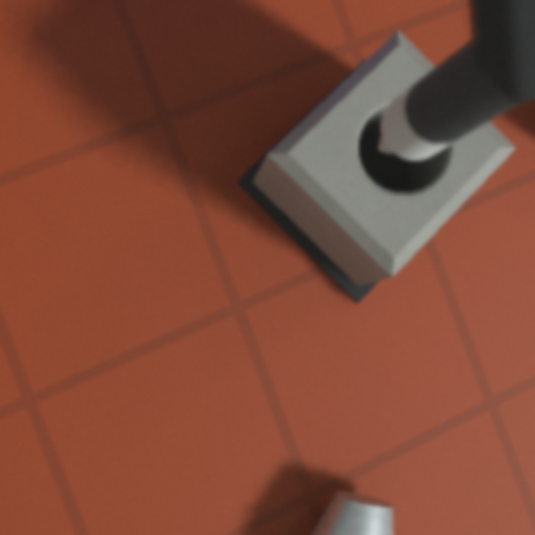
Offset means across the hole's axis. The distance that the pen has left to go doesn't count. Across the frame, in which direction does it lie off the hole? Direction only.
left
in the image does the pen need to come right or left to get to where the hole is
right
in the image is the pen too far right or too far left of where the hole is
too far left
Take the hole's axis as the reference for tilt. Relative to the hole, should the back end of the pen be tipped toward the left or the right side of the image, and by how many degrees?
Toward the left side, 6 degrees
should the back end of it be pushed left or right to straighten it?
left
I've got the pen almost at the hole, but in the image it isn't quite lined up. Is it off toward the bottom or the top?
bottom
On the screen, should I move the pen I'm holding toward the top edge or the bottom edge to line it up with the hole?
top
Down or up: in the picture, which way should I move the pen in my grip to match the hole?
up
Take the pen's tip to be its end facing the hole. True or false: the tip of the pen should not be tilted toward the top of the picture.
False
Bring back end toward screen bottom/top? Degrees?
Toward screen bottom, 3°
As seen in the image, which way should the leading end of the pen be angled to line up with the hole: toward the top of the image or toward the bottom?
top
